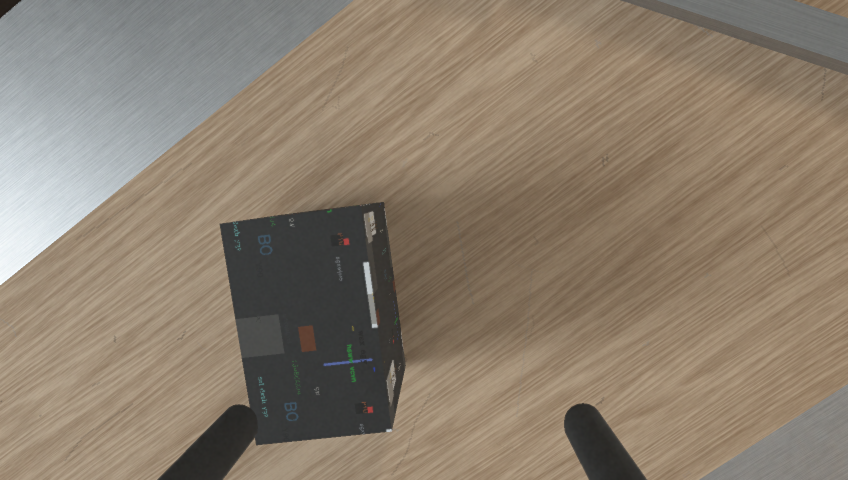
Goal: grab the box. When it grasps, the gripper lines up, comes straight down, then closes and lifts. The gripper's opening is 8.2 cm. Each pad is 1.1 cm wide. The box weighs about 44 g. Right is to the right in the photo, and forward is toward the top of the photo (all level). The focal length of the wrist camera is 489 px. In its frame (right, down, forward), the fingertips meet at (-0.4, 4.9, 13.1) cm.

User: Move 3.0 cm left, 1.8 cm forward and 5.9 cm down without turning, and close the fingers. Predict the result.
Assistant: It's held firmly, and lifts cleanly.

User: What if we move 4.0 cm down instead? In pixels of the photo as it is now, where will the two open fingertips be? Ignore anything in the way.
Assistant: (300, 369) and (533, 368)
